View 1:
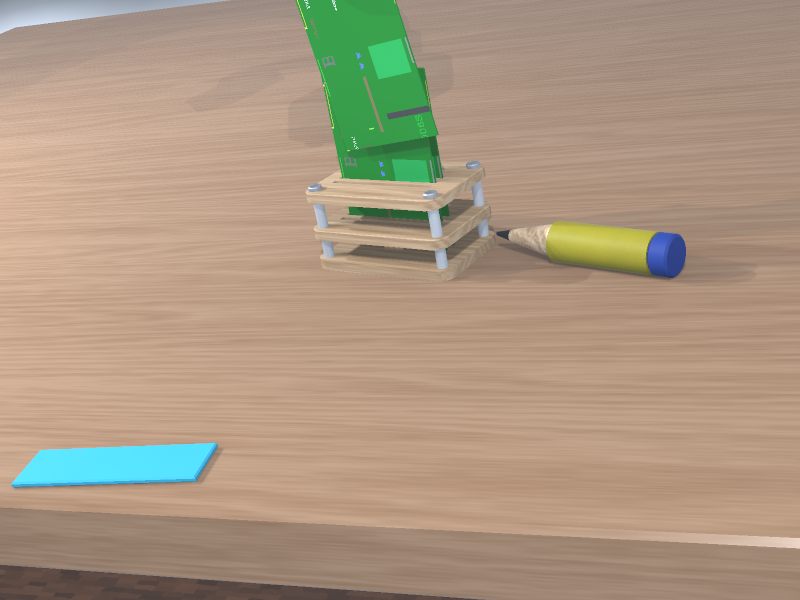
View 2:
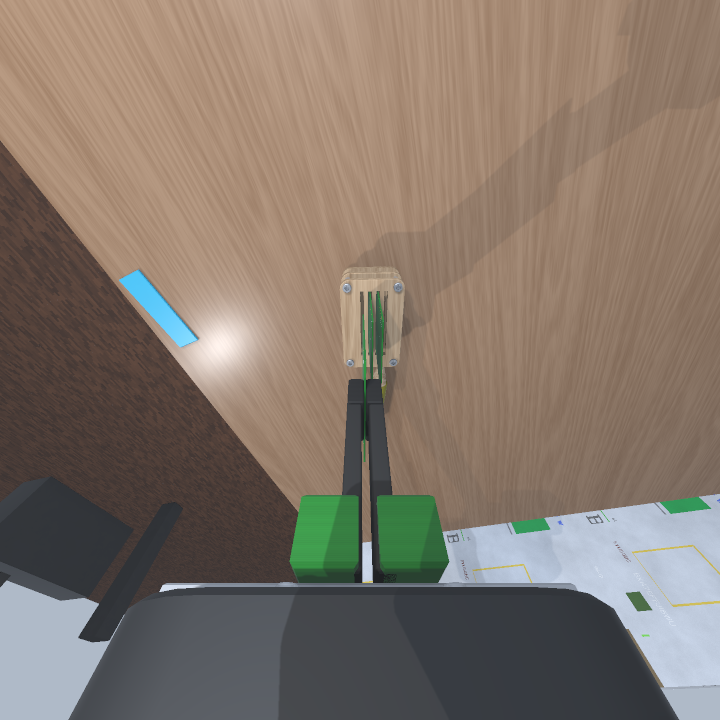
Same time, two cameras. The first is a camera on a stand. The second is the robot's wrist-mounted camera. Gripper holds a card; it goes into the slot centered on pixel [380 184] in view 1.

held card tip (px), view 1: (391, 143)
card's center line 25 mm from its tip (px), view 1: (374, 91)
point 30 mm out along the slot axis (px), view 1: (368, 122)
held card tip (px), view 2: (363, 349)
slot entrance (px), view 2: (362, 325)
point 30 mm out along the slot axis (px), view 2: (362, 344)
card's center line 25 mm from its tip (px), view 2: (363, 362)
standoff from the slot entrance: 20.0 mm
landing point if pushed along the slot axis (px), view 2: (362, 337)
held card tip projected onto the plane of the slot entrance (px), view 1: (399, 184)
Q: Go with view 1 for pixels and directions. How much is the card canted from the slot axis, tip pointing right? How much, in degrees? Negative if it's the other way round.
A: 8
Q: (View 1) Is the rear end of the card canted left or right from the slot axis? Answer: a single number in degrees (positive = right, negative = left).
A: -8
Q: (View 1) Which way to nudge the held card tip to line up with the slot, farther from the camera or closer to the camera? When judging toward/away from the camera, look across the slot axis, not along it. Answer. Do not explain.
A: farther
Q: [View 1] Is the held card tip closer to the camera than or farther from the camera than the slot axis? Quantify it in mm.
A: 6.2 mm closer
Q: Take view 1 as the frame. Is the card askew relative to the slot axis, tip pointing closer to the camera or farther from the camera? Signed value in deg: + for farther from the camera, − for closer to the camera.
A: -6
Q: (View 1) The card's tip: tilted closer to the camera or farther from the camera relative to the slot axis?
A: closer
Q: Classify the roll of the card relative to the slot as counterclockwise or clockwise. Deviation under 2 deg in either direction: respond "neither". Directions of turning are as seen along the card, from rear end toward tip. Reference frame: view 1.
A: neither
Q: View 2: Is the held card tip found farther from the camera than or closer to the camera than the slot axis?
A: farther
